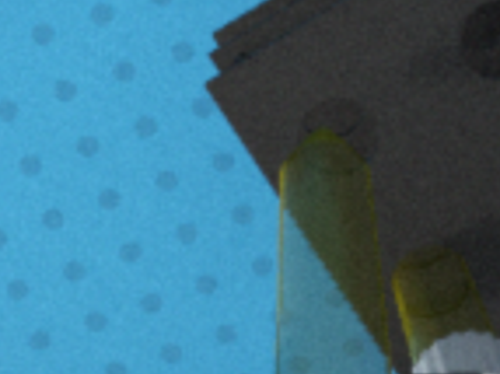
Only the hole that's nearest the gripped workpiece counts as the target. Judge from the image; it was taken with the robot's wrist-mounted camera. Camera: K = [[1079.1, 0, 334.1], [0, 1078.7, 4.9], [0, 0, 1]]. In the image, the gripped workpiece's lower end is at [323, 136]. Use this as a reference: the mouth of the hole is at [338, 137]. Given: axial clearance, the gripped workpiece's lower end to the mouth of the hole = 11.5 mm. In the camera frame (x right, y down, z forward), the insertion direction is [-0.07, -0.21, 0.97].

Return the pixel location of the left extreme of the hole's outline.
[297, 145]

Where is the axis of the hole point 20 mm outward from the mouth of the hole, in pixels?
[347, 174]

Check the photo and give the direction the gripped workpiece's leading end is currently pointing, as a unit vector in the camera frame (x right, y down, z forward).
[-0.03, -0.42, 0.91]

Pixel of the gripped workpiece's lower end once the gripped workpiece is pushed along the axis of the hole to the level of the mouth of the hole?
[319, 116]

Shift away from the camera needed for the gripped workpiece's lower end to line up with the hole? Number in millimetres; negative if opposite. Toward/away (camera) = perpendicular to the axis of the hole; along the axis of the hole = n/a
+5

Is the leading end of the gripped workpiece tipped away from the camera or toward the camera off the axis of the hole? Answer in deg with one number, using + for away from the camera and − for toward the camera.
-11.8

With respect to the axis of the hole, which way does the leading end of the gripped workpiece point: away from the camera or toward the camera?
Toward

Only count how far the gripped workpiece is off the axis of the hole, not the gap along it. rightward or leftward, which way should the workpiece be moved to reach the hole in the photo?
rightward

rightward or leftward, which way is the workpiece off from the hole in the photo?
leftward

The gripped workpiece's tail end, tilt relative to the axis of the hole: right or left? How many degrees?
Left, 4.7°
